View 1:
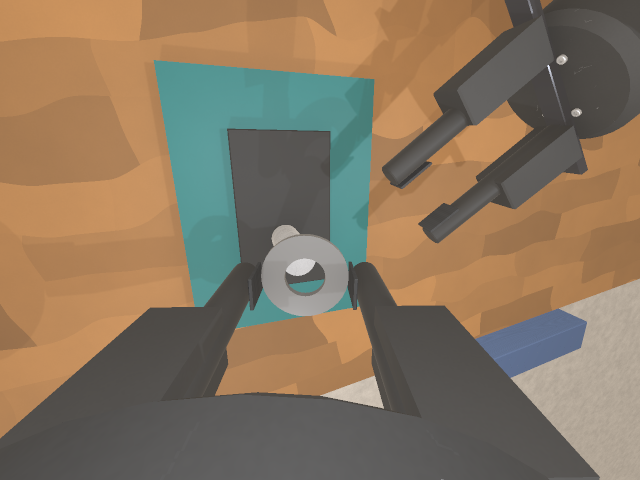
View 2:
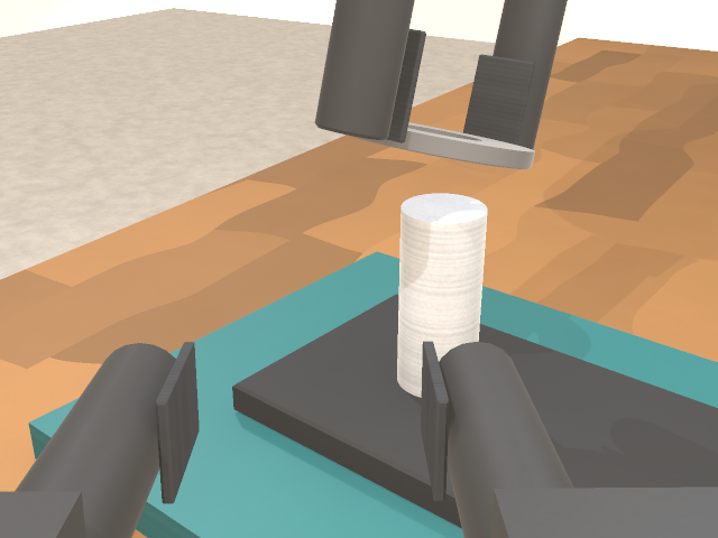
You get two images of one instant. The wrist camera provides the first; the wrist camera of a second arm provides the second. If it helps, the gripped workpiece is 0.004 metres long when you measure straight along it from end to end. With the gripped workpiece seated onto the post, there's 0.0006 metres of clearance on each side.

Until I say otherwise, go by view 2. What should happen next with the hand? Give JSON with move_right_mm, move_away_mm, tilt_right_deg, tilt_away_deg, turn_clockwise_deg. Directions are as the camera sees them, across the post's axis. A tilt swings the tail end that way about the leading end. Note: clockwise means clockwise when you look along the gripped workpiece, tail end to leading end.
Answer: {"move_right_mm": 3.2, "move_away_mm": -1.9, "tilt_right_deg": -9, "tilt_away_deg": -13, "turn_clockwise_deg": 0}
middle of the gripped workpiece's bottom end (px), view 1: (305, 274)
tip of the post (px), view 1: (299, 259)
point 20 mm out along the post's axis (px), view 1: (307, 272)
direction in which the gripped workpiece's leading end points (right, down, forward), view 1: [-0.02, -0.28, 0.96]
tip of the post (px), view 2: (444, 207)
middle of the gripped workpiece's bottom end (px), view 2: (433, 148)
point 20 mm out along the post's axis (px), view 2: (447, 126)
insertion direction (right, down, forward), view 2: [0.00, 0.91, 0.42]
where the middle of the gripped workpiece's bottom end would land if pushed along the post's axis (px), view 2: (431, 204)
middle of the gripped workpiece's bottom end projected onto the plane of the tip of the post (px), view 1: (299, 265)

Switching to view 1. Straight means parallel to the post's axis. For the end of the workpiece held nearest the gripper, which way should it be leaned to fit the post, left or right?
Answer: right
